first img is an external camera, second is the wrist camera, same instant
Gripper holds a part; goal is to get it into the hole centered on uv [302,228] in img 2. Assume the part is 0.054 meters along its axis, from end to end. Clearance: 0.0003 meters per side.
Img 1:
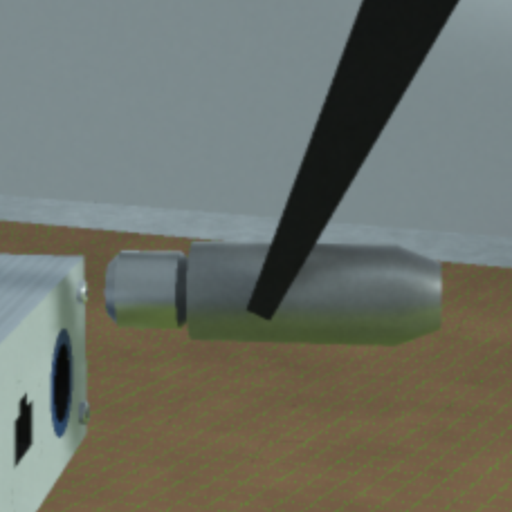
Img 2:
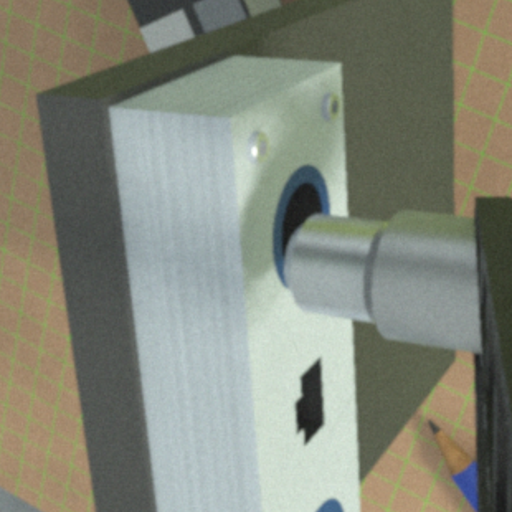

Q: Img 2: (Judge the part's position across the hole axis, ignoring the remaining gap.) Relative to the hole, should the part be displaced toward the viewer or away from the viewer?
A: Away from the viewer

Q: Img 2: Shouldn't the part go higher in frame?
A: Yes
